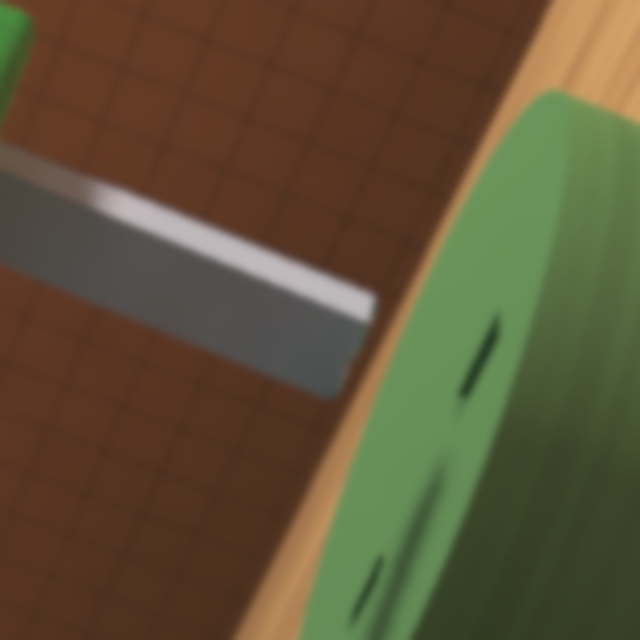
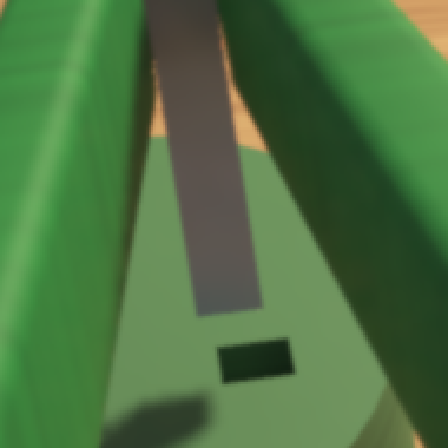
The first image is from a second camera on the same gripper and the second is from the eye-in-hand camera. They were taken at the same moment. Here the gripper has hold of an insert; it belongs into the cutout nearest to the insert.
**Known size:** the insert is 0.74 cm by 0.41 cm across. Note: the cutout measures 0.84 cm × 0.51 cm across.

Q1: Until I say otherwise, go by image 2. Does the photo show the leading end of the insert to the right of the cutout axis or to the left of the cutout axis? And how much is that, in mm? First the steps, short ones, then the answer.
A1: Tip at (228, 301), cutout at (255, 360)
Gap along the axis ≈ 9.1 mm
Pushed straight in, it lands at (239, 368)
Its miss has a component of 16.7 px to the left
Scale that way ≈ 8.85 px/mm
Offset = 16.7 / 8.85 = 1.9 mm
=> left, 1.9 mm
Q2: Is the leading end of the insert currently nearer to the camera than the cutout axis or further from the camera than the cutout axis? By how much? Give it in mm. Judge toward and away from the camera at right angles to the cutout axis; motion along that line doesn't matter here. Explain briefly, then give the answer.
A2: Image 2: tip at (228, 301), cutout at (255, 360)
Image 1: tip at (355, 349), cutout at (476, 367)
Let g be the gap along the axis, d the offset away from image 2's camera, and s the offset to the right in image 2
s ≈ -1.9 mm
In image 2 it looks 5.9 mm out along the axis: 0.7 g + 0.71 d + 0.01 s = 5.9
In image 1 it looks 9.0 mm out along the axis: 0.98 g + 0.16 d - 0.08 s = 9.0
Solving: g = 9.1 mm, d = -0.7 mm
=> nearer, 0.7 mm
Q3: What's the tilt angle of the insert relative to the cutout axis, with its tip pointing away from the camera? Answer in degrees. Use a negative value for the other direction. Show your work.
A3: If it were straight, the insert would be seen about 47° from end-on
It's seen about 49° from end-on
Its rear end leans 49 - 47 = 2° further from the camera, so its tip points nearer to the camera
=> -2
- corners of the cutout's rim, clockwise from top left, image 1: (499, 307), (498, 339), (454, 428), (456, 394)
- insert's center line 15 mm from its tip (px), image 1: (172, 273)
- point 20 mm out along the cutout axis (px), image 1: (232, 273)
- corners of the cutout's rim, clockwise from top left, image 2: (216, 347), (288, 337), (296, 374), (221, 384)
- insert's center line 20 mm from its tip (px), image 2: (202, 143)
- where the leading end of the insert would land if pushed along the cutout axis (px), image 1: (467, 392)
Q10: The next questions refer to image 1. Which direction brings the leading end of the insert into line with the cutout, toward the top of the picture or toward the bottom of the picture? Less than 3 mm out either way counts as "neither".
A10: neither
